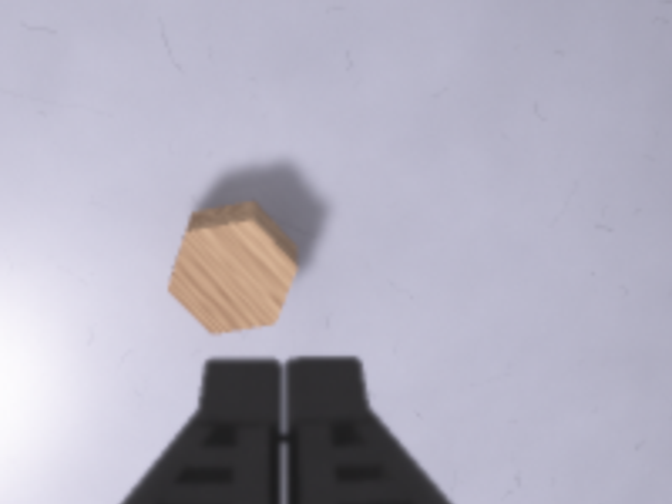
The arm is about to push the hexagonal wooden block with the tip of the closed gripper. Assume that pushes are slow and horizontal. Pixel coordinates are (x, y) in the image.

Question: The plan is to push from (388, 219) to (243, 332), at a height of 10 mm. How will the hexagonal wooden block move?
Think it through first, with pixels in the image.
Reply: In the image, it goes mostly left.
The center of mass is at (233, 267).
The push's line passes below the center of mass.
Pushing left, below the center of mass, turns it clockwise.
Answer: It slides, and turns clockwise by about 60° (seen from above).
